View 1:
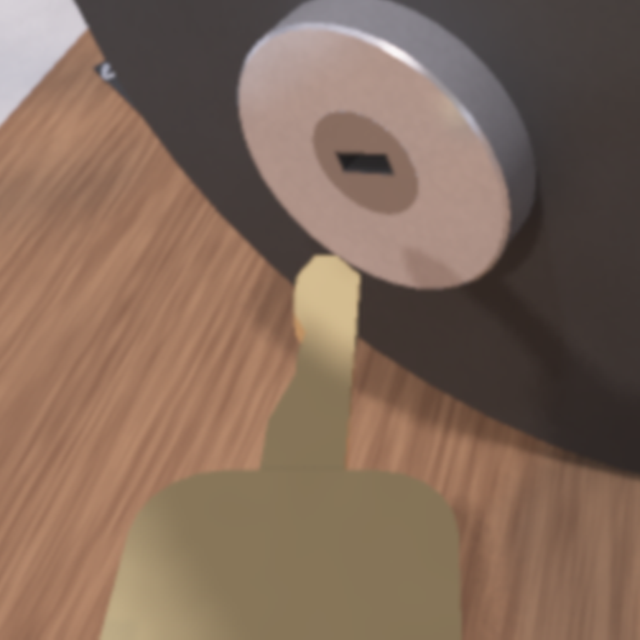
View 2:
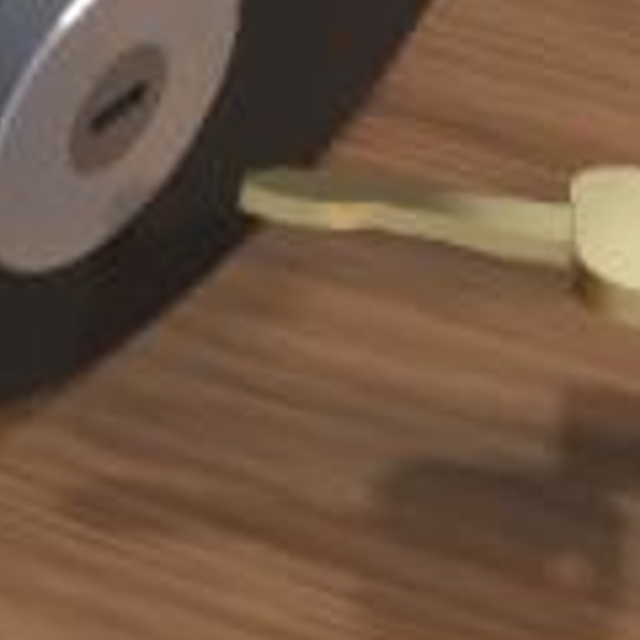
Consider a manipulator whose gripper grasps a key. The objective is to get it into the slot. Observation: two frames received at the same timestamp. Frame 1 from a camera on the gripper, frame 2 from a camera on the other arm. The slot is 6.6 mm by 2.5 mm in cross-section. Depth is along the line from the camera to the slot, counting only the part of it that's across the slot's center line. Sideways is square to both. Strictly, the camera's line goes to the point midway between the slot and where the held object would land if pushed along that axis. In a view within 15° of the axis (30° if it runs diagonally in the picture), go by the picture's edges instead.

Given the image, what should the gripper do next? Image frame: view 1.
Tilt the key's back end 19° left and 27° away from the camera, pivoting on its tip. Turn it 19° counterclockwise, as seen from its back end. Move the key 3.6 mm left. Then push it straight in.
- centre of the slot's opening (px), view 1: (364, 163)
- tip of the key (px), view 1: (326, 265)
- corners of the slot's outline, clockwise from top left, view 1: (334, 151), (386, 153), (395, 175), (343, 172)
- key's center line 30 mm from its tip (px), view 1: (297, 525)
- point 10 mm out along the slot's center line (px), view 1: (306, 228)
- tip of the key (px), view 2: (242, 190)
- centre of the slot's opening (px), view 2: (118, 108)
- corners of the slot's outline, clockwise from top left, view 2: (91, 117), (145, 77), (143, 100), (90, 140)
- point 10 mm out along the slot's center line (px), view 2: (213, 170)
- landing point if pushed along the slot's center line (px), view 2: (134, 120)
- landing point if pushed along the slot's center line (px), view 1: (392, 188)
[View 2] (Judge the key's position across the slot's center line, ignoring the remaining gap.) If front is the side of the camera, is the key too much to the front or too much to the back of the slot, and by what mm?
Too much to the back, 3.6 mm.
